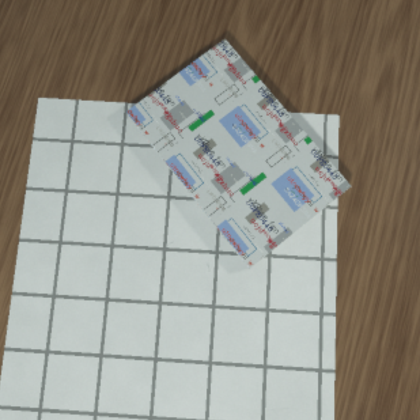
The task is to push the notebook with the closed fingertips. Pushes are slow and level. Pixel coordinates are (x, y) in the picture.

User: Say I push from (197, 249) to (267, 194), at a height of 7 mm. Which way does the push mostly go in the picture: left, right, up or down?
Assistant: right

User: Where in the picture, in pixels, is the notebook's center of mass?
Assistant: (236, 150)

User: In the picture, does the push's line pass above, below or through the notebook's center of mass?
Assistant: Below it

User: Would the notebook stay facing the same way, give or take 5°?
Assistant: No.
